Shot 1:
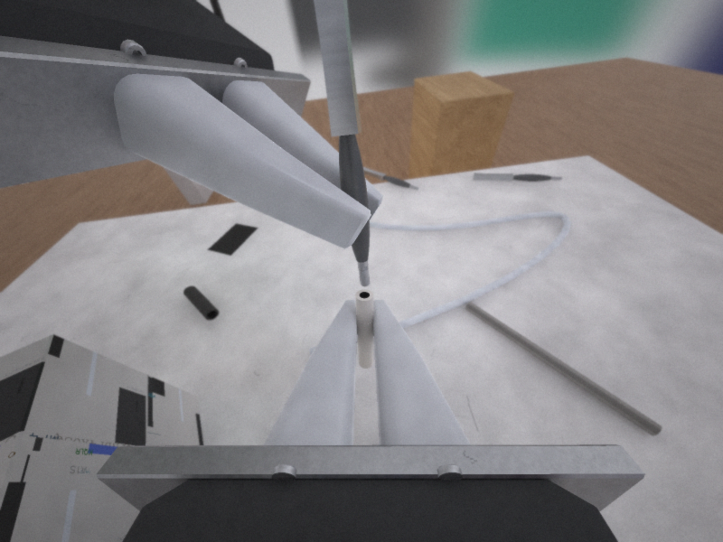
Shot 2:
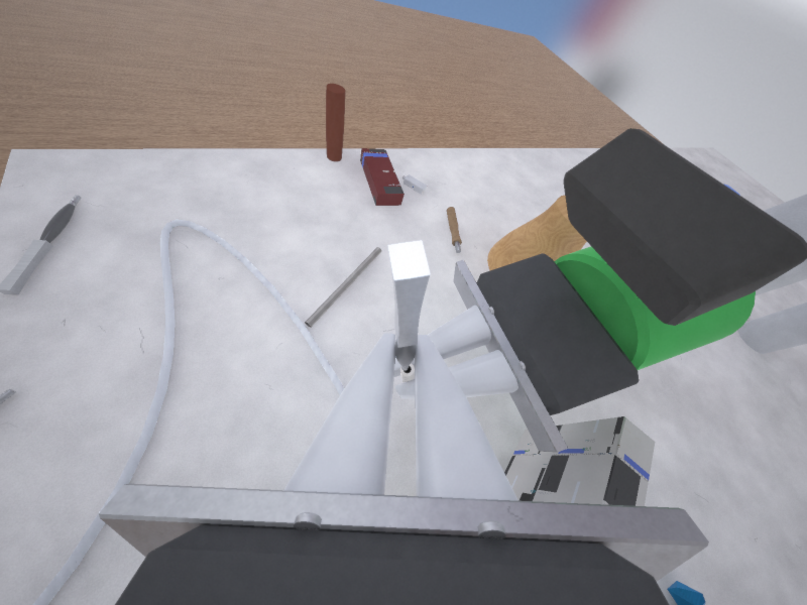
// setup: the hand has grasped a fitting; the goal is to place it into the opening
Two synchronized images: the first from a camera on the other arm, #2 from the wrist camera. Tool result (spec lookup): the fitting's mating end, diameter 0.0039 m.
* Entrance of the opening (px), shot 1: x=364, y=295
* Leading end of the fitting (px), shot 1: x=365, y=284
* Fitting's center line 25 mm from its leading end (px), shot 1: x=358, y=225
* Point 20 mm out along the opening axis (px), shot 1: x=363, y=250
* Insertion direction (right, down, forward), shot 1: [0.02, 0.84, 0.54]
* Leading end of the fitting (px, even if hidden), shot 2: x=404, y=366
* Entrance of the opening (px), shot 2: x=407, y=369
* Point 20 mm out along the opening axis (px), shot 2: x=405, y=357
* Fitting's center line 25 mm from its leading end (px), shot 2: x=405, y=354
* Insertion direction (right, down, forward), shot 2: [0.04, 0.48, 0.88]
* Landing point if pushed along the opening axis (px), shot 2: x=405, y=369
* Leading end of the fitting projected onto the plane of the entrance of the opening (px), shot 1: x=365, y=293

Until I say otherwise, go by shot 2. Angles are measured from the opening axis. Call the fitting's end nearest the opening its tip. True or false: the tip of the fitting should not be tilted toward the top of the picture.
True

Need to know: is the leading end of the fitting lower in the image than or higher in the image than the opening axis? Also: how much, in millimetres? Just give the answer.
0.1 mm higher

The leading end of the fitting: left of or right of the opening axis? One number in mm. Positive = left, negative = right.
1.1

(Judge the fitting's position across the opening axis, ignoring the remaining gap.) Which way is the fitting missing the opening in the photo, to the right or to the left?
It's missing it to the left.
